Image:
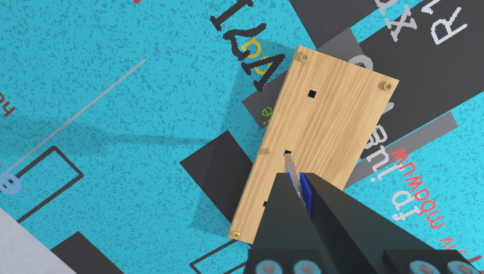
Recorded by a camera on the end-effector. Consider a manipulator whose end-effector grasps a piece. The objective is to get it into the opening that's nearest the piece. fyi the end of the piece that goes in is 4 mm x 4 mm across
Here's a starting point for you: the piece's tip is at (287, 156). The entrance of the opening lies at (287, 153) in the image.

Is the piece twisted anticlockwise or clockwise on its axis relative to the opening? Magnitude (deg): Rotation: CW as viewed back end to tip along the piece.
Can't tell exactly from this view: probably between 9° anticlockwise and 53° anticlockwise. A closer look or another angle would help.
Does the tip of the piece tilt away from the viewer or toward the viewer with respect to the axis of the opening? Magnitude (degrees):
toward, 2°
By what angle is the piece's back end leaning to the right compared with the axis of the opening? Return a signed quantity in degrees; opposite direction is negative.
-1
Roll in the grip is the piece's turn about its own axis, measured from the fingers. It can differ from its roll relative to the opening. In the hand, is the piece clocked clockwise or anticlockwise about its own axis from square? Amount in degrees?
Can't tell exactly from this view: probably between 18° clockwise and 26° anticlockwise. I'd look again from closer, or from another side.
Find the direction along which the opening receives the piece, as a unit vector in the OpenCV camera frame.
[0.03, -0.35, 0.94]
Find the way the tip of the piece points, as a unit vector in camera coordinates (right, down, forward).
[0.04, -0.38, 0.92]
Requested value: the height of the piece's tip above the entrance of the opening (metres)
0.0060 m
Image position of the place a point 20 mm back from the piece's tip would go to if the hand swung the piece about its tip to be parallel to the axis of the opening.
(291, 169)
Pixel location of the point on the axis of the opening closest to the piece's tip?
(288, 157)
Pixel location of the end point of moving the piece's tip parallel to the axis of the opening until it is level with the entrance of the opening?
(286, 152)
